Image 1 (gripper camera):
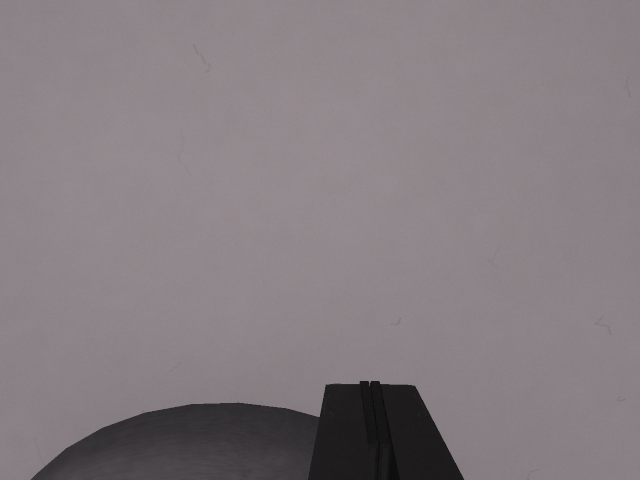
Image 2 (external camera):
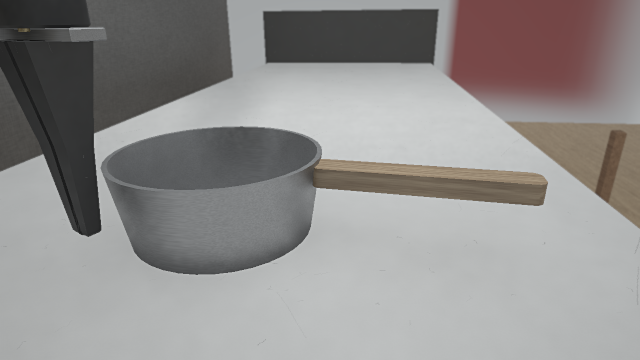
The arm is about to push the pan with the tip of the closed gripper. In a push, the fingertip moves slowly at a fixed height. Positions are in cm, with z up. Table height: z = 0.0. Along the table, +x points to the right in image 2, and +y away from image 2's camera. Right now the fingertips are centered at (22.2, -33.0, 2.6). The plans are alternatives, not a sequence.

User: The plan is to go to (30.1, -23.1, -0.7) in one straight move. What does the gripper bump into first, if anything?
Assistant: The pan

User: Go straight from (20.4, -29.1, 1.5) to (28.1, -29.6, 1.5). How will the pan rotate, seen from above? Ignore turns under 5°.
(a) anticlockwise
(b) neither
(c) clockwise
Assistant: a

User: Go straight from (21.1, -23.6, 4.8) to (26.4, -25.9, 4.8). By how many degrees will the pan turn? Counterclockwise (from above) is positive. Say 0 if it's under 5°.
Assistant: 0

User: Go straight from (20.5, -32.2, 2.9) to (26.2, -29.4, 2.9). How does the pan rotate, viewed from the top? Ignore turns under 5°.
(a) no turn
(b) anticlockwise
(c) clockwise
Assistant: a

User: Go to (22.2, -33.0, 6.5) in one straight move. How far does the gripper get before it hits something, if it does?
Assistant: All the way
